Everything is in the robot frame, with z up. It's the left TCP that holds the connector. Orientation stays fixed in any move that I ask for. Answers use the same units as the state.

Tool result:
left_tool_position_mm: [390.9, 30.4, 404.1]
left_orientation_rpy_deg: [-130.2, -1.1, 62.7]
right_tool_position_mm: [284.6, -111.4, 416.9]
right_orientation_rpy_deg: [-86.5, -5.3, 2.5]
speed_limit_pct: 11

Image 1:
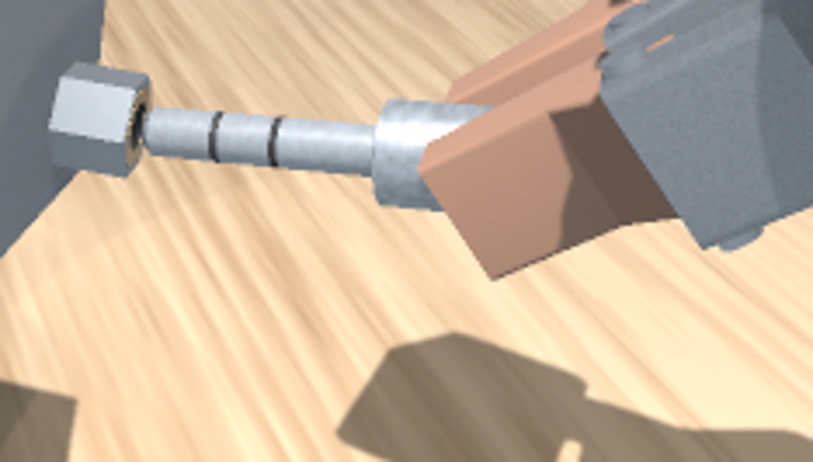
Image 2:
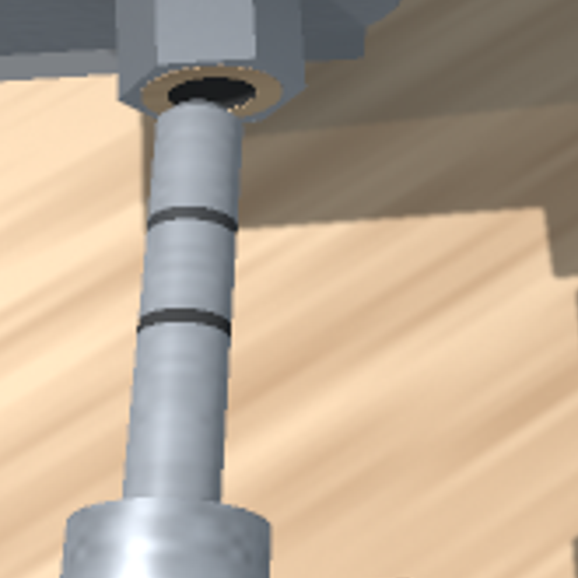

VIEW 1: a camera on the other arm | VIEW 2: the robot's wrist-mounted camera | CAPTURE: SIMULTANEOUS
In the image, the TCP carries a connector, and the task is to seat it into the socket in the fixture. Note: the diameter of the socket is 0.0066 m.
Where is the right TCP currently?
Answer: [284.6, -111.4, 416.9]
